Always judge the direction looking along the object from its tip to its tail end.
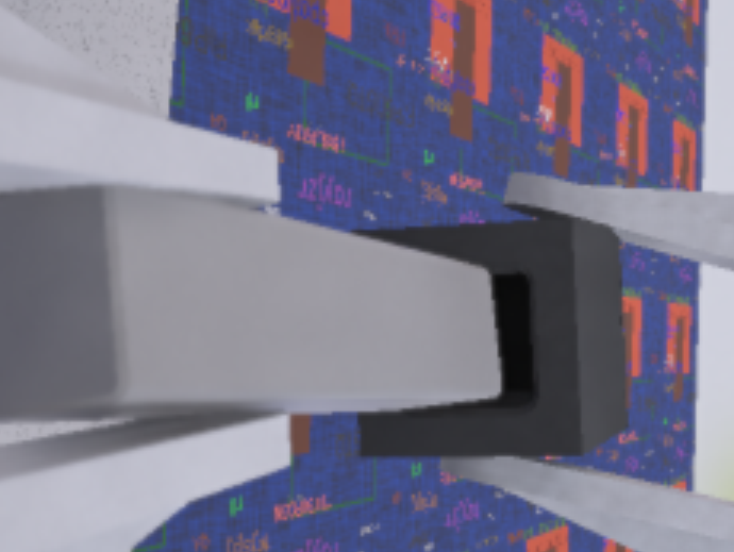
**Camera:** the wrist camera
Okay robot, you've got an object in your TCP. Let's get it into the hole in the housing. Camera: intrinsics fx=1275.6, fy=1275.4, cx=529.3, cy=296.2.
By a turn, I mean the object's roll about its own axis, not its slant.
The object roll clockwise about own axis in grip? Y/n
yes

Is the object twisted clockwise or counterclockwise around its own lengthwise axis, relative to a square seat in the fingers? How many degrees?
6° clockwise
